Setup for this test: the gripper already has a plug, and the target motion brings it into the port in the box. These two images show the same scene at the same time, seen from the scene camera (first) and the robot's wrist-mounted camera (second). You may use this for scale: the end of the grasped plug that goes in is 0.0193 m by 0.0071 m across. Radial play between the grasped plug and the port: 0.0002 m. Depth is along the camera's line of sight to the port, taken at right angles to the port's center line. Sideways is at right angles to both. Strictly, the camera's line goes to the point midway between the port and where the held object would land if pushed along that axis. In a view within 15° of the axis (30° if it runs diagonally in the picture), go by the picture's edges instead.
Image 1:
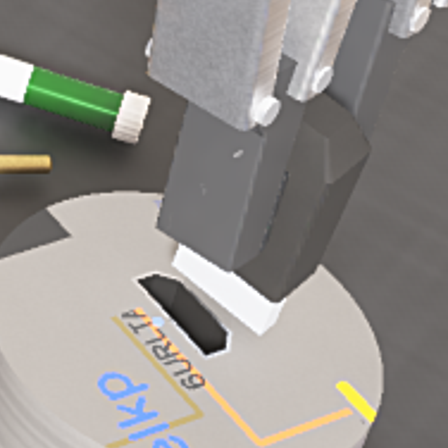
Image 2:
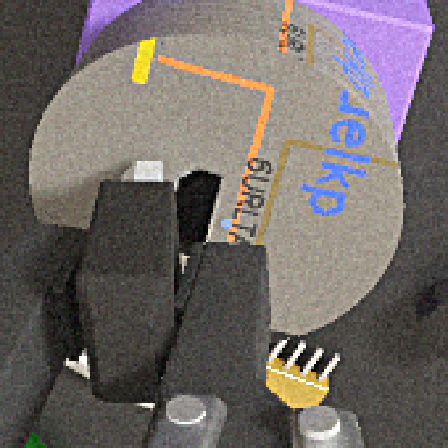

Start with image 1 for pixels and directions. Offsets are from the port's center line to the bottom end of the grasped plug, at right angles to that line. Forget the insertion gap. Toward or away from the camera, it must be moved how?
Toward the camera

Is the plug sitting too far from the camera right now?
Yes

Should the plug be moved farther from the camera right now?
No

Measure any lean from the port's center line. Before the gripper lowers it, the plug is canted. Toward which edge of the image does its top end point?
Right

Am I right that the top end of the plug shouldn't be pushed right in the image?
Yes

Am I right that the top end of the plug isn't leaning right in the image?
No

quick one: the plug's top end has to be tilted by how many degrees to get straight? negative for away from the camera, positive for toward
-9°

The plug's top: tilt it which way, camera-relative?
Away from the camera.

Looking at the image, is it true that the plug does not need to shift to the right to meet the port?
Yes

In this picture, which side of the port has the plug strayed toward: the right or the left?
It has strayed toward the right.

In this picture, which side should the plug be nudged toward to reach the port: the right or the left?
It should be nudged toward the left.

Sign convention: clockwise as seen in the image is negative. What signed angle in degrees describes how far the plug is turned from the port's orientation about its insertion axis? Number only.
16

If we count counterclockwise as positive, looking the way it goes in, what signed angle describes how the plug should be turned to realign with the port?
-16°

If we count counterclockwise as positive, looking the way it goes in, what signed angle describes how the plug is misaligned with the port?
16°
